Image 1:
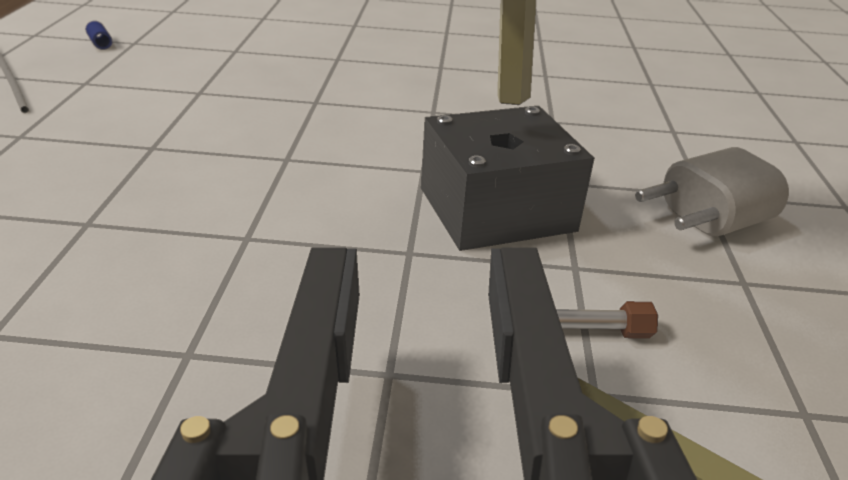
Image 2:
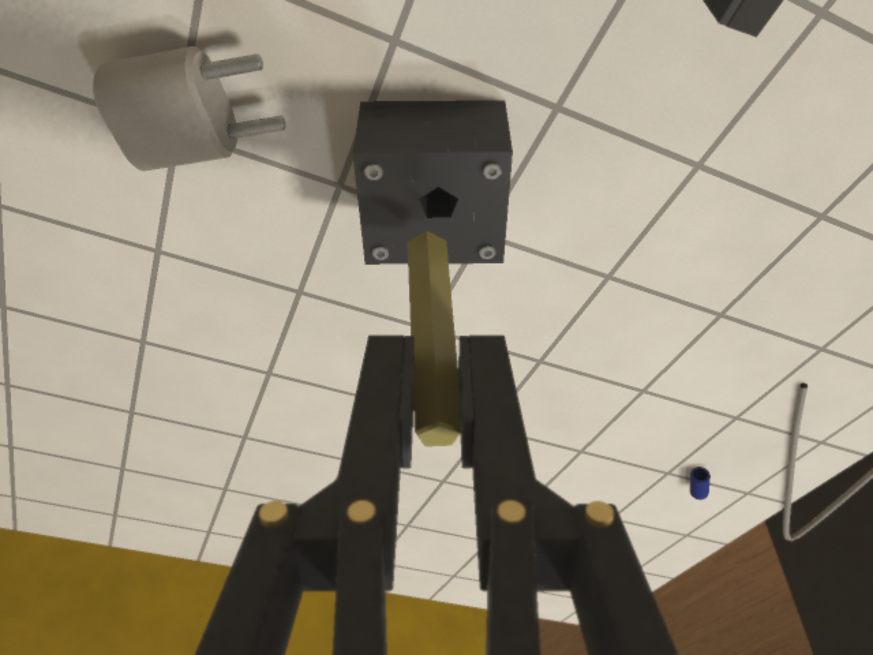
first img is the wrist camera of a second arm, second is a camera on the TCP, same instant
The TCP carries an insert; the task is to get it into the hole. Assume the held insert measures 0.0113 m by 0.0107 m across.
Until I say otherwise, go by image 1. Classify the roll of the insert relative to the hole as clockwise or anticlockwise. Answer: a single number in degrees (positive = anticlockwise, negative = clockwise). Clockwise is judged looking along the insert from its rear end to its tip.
0
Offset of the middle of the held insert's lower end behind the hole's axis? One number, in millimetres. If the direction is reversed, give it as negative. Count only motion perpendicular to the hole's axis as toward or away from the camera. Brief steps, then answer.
Image 1: tip at (512, 100), hole at (505, 140)
Image 2: tip at (426, 244), hole at (438, 204)
Let g be the gap along the axis, d the offset away from image 1's camera, and s the offset to the right in image 1
s ≈ 0.5 mm
In image 1 it looks 13.5 mm out along the axis: 0.89 g + 0.45 d = 13.5
In image 2 it looks -3.5 mm across the axis (right is positive): -0.46 d - 0.89 s = -3.5
Solving: g = 11.8 mm, d = 6.6 mm
So: 6.6
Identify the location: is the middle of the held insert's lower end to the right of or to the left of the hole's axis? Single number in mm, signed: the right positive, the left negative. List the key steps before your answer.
Tip at (512, 100), hole at (505, 140)
Gap along the axis ≈ 11.8 mm
Pushed straight in, it lands at (508, 132)
Its miss has a component of 1.6 px to the right
Scale that way ≈ 2.99 px/mm
Offset = 1.6 / 2.99 = 0.5 mm
So: 0.5
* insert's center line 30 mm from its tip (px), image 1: (516, 7)
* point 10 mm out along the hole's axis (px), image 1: (509, 113)
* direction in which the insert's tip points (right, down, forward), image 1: [0.03, 0.85, 0.53]
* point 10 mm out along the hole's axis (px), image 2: (438, 225)
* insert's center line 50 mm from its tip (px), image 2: (435, 387)
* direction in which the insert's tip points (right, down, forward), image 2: [-0.05, -0.78, 0.63]
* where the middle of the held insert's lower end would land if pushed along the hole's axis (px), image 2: (427, 219)
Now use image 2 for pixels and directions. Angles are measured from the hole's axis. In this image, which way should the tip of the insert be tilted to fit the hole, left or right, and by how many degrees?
Right, 3 degrees
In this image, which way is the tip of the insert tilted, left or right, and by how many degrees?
Left, 3 degrees
